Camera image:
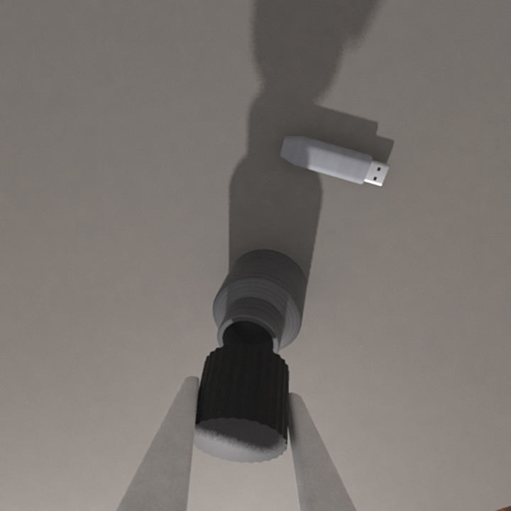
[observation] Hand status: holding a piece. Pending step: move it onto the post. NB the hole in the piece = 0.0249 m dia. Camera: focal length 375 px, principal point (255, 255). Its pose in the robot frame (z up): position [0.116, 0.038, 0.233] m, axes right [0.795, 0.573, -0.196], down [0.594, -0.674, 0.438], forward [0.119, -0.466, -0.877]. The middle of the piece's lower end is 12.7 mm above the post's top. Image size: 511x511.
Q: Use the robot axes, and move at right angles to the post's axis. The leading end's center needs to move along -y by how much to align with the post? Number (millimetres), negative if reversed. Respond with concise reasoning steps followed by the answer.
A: Move right ≈ -2.5 mm, along [0.93, 0.37, 0.00]
Move to the far side ≈ 0.0 mm, along [0.37, -0.93, 0.00]
y: -2.5 × 0.37 + 0.0 × -0.93 = -0.9 mm
Answer: +0.9

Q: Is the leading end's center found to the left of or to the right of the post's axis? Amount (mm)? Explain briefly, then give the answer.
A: Leading end at (246, 369), post at (247, 342)
Gap along the axis ≈ 12.7 mm
Pushed straight on, it lands at (254, 344)
Its miss has a component of 6.9 px right
Scale that way ≈ 2.74 px/mm
Offset = 6.9 / 2.74 = 2.5 mm
Answer: right, 2.5 mm

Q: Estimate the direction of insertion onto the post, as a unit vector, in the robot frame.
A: [0.00, 0.00, -1.00]

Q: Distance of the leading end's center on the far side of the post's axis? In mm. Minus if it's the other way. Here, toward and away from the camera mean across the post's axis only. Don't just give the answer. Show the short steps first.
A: Leading end at (246, 369), post at (247, 342)
Gap along the axis ≈ 12.7 mm
Pushed straight on, it lands at (254, 344)
Its miss has a component of 0.1 px to the far side
Scale that way ≈ 2.11 px/mm
Offset = 0.1 / 2.11 = 0.0 mm
Answer: 0.0

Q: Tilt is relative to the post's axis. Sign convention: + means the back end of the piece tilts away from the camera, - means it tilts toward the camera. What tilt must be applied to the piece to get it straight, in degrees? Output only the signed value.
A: -12

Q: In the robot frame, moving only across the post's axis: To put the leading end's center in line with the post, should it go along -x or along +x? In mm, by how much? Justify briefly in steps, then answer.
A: Move right ≈ -2.5 mm, along [0.93, 0.37, 0.00]
Move to the far side ≈ 0.0 mm, along [0.37, -0.93, 0.00]
x: -2.5 × 0.93 + 0.0 × 0.37 = -2.3 mm
Answer: -x, 2.3 mm

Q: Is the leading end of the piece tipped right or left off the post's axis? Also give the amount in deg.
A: left, 9°

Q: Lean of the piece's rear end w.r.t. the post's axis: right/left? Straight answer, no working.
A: right

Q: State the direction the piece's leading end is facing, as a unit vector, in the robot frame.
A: [-0.22, 0.13, -0.97]
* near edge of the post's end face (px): (255, 318)
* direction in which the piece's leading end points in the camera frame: [0.09, -0.64, 0.76]
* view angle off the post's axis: 41°
